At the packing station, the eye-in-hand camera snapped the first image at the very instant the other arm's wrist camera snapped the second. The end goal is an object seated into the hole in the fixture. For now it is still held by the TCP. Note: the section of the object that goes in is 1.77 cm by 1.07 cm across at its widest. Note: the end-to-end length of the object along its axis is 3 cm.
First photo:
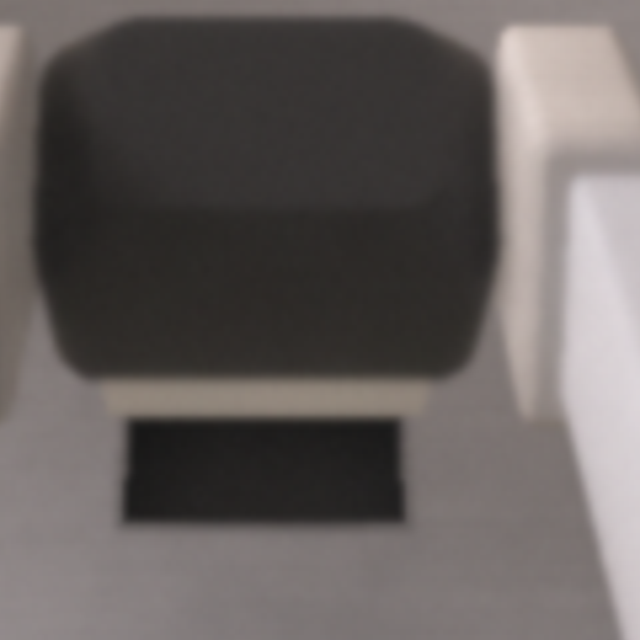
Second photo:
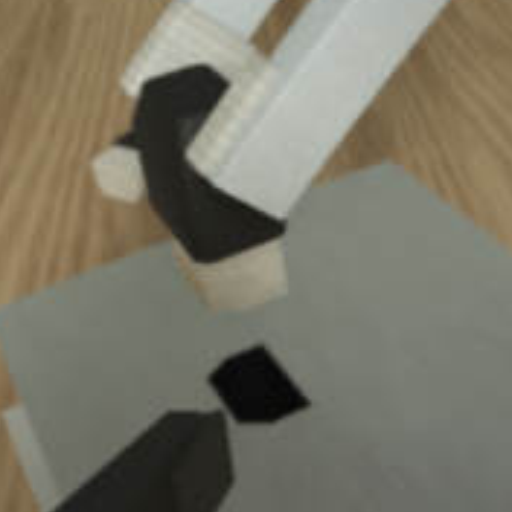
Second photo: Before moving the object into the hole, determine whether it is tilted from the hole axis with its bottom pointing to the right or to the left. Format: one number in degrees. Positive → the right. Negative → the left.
0.0
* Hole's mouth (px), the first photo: (263, 437)
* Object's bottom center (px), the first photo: (265, 327)
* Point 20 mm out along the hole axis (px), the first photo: (263, 336)
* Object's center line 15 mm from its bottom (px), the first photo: (266, 230)
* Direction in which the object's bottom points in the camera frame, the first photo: [0.00, 0.44, 0.90]
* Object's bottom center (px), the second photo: (228, 277)
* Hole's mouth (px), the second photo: (254, 387)
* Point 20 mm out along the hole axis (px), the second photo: (231, 283)
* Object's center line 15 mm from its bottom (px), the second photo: (209, 187)
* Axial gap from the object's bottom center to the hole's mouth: 21.1 mm
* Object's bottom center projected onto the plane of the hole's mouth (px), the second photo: (252, 387)
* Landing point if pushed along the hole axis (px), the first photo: (265, 435)
